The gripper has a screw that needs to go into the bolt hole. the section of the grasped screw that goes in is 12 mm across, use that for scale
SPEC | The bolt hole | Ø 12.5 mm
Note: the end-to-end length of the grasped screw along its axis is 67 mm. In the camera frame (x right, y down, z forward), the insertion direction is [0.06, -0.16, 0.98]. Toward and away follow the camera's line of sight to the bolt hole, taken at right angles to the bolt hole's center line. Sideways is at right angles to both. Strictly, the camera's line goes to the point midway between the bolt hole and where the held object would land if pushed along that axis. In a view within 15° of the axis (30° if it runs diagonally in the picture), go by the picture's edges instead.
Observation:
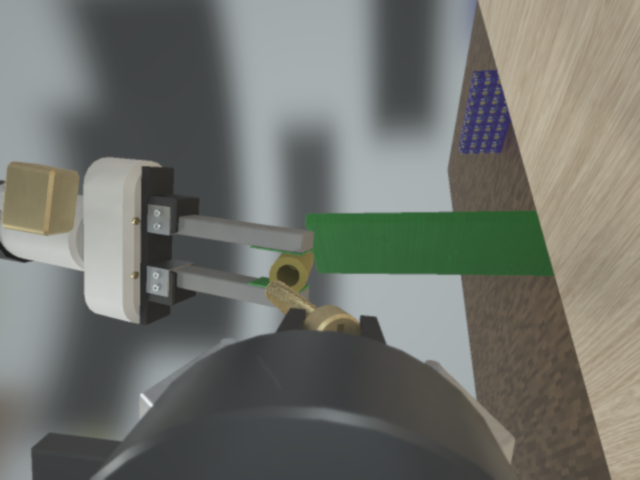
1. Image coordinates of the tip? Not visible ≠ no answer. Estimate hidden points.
(275,290)
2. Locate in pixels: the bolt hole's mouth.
(288,275)
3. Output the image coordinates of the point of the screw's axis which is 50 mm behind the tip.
(318,326)
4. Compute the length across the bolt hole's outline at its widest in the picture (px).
23 px
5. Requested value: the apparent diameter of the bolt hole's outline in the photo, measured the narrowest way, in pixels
22 px
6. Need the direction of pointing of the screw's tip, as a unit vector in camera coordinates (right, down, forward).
[-0.46, -0.19, 0.87]
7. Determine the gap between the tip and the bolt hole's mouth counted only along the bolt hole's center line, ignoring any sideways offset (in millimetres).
3.8 mm
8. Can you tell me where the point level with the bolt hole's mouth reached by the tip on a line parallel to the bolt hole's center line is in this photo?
(276,288)
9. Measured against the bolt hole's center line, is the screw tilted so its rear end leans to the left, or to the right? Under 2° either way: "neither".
Right
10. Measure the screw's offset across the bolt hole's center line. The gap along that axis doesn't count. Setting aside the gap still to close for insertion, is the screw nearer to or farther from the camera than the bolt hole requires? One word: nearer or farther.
farther
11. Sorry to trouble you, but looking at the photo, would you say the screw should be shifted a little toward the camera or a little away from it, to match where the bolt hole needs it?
toward
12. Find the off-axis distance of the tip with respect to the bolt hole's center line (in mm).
9.5 mm
